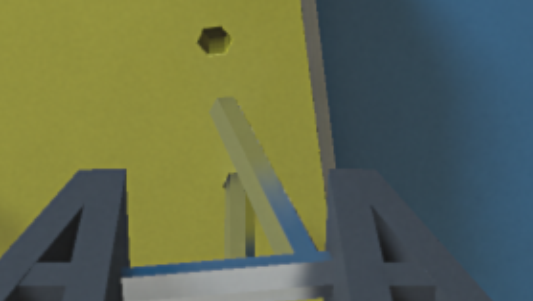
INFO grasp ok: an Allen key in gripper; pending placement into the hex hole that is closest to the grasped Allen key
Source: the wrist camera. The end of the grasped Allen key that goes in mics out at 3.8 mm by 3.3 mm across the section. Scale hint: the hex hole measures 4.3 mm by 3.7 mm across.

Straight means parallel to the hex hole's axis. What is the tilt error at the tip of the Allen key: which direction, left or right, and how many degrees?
Left, 9°
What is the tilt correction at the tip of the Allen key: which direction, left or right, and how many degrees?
Right, 9°
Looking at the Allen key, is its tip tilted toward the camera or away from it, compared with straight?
away
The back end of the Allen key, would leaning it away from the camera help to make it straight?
Yes
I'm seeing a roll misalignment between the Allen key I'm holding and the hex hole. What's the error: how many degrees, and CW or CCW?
8° CW
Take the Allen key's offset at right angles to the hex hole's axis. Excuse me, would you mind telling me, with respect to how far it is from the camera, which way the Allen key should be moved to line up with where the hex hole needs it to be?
Nearer the camera
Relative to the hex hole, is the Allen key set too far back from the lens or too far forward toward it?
Too far back from the lens, 1.1 mm.
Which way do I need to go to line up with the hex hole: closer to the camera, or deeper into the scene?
Closer to the camera.
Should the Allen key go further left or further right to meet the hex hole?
left
